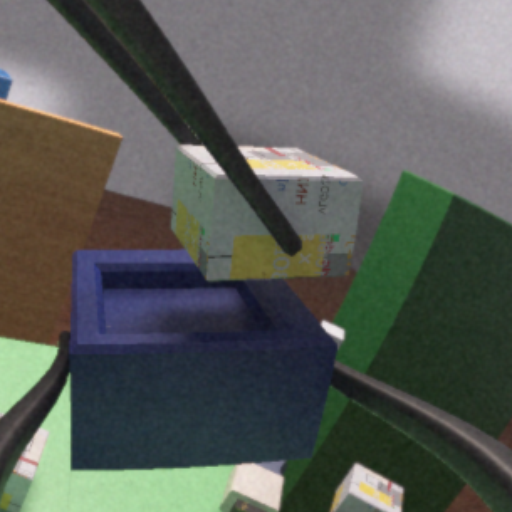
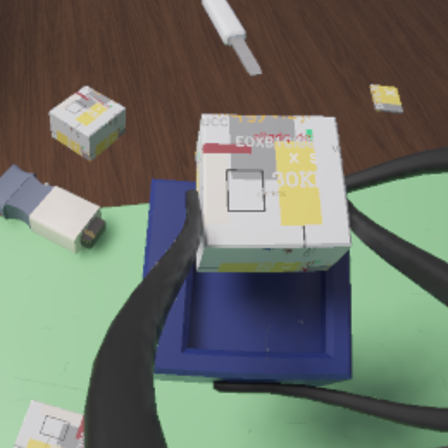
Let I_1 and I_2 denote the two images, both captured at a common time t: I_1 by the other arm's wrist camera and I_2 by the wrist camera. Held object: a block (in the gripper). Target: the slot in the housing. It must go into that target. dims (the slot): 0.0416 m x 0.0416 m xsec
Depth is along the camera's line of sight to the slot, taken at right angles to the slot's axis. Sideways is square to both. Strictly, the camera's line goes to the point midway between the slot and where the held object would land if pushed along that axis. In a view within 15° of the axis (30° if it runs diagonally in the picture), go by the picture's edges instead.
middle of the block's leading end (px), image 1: [254, 252]
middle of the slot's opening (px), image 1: [181, 292]
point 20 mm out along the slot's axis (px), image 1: [186, 220]
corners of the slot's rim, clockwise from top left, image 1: [100, 265], [237, 264], [280, 325], [107, 330]
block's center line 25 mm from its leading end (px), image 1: [263, 160]
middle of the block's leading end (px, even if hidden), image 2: [259, 211]
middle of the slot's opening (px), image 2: [261, 283]
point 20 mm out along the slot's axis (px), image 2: [273, 267]
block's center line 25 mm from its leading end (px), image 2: [275, 177]
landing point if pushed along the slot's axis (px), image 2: [254, 222]
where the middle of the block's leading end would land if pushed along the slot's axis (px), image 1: [250, 287]
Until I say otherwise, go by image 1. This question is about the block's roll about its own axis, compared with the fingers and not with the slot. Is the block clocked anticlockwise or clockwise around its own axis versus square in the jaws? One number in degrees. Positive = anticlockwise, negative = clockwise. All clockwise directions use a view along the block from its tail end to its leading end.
0
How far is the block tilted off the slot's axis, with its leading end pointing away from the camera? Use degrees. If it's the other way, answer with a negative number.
1
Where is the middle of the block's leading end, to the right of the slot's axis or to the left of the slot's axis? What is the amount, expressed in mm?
right, 18.4 mm
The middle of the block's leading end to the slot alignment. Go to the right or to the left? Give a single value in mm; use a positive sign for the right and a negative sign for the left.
-18.4
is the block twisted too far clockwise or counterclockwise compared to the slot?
counterclockwise
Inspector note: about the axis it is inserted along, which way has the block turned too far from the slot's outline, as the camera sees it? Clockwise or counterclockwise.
counterclockwise
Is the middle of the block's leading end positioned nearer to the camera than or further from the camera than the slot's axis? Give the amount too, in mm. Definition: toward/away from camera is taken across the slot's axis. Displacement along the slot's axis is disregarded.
further, 7.5 mm
